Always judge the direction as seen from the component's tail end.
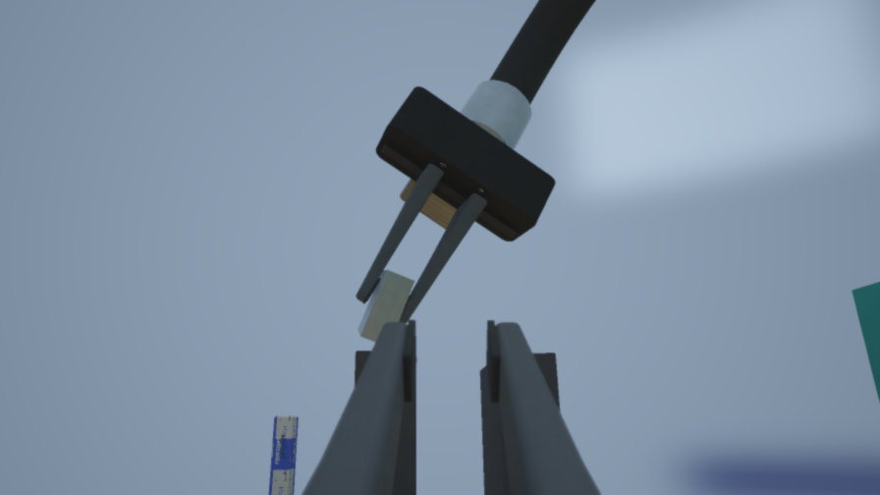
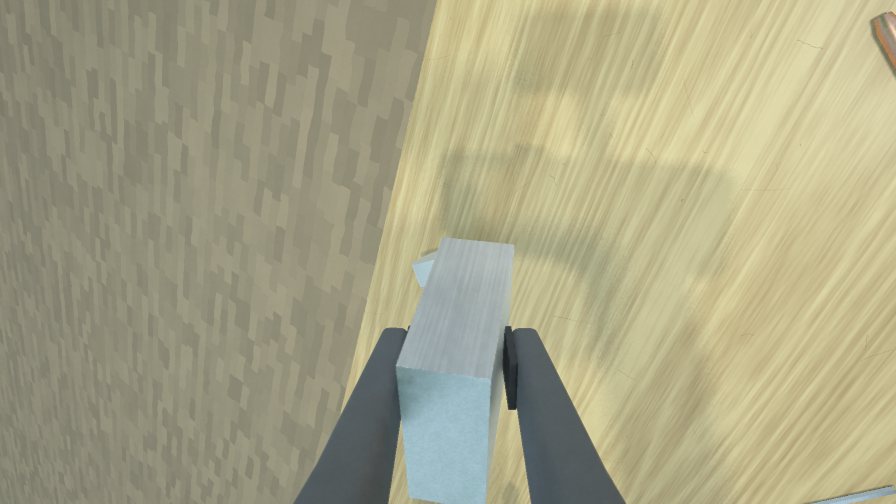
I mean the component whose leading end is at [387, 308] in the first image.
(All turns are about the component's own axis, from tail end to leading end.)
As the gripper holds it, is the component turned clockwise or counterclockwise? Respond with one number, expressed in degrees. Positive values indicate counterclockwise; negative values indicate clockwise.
-10
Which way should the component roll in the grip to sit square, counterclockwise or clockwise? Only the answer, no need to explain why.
counterclockwise
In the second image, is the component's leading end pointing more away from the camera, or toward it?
away
